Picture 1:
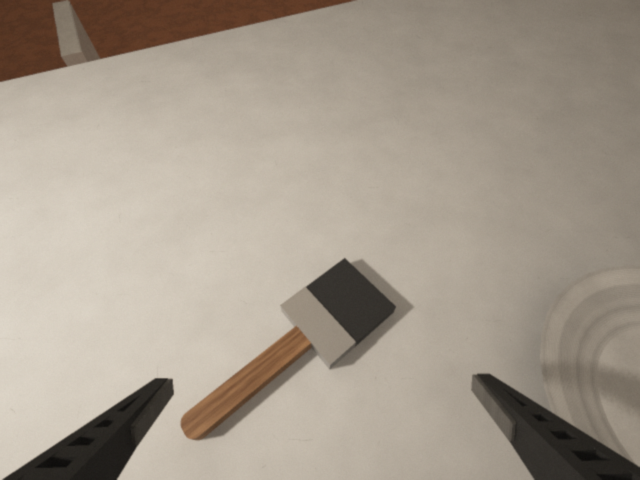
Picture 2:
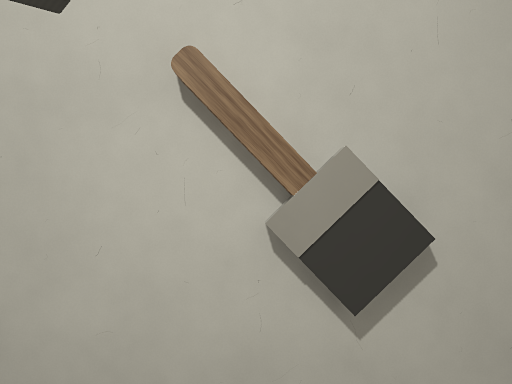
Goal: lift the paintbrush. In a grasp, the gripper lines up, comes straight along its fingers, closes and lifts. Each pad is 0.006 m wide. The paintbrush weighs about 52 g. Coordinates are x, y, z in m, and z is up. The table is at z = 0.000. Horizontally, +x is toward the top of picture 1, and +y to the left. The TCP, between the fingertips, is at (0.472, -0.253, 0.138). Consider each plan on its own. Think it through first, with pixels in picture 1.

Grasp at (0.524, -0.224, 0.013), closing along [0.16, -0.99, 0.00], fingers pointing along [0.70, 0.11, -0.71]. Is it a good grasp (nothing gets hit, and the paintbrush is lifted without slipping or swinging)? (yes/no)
Open fingertips: (215, 358) and (351, 336)
Their height above the table: 0.013 m
Way in: a finger hits the paintbrush at (355, 341).
Answer: no

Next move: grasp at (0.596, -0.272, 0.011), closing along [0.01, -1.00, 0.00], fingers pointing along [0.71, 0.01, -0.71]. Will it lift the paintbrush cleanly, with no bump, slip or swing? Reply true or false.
Open fingertips: (285, 266) and (401, 264)
Their height above the table: 0.011 m
Way in: clear.
The fingers overlap it by 0.004 m from their tips.
They meet a corner or a slope.
That's too steep for friction to hold.
Answer: false
